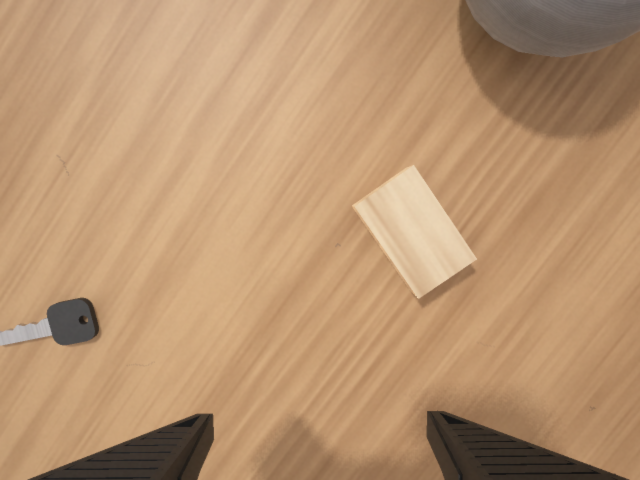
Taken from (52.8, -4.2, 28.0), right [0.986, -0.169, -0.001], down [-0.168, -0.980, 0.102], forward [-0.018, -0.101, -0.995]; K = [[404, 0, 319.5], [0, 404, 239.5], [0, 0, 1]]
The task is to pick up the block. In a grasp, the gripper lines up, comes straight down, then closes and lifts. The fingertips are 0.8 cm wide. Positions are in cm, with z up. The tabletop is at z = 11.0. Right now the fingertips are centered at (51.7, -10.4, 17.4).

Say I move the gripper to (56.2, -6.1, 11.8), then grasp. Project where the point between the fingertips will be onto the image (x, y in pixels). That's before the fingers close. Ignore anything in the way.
(411, 231)

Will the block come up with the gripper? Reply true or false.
true

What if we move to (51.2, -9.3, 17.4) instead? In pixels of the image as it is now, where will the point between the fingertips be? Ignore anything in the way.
(292, 391)

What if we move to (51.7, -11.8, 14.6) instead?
(327, 418)
